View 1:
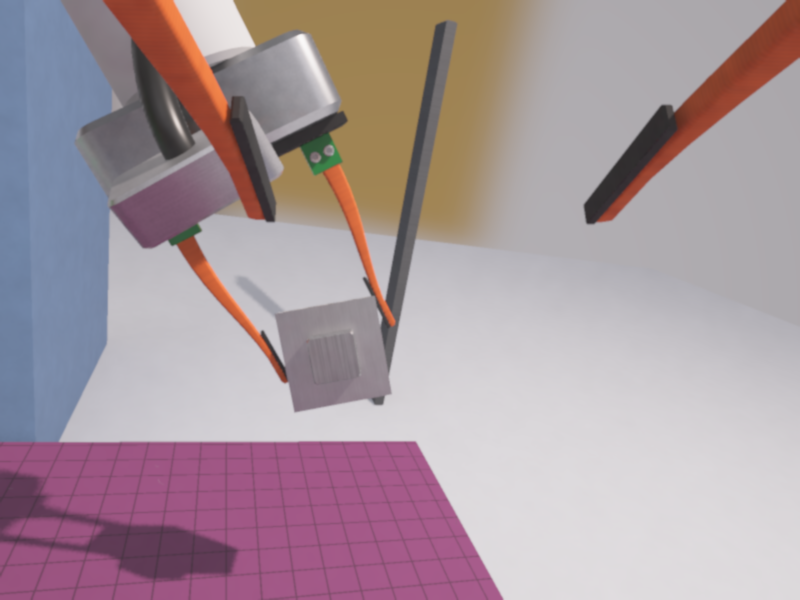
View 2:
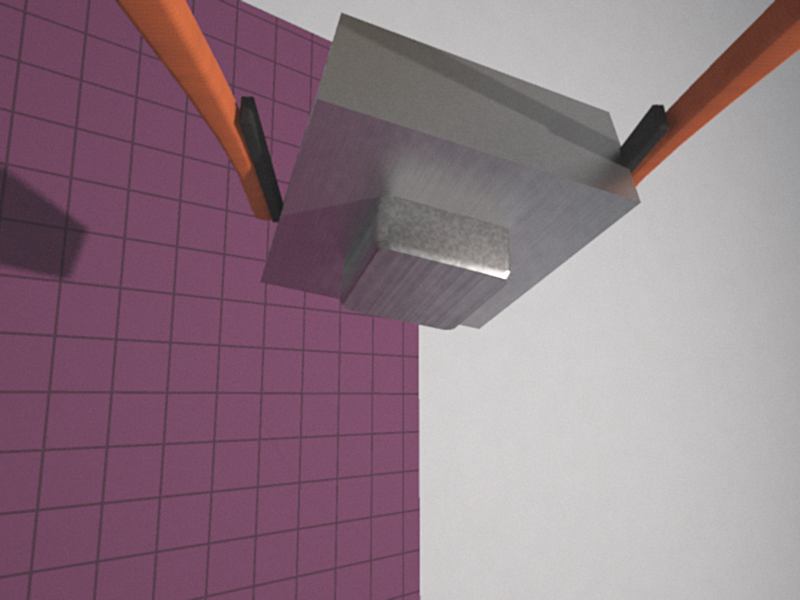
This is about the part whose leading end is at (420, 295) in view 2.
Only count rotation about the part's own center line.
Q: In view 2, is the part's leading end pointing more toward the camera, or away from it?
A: Toward
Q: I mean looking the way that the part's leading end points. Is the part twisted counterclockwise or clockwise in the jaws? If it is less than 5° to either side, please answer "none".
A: Counterclockwise
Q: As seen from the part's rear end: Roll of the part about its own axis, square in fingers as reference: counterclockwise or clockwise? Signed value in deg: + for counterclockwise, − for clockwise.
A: 17.4
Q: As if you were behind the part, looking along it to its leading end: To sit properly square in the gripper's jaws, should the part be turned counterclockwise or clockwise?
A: Clockwise
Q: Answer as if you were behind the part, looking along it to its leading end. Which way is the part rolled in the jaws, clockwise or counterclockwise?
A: Counterclockwise
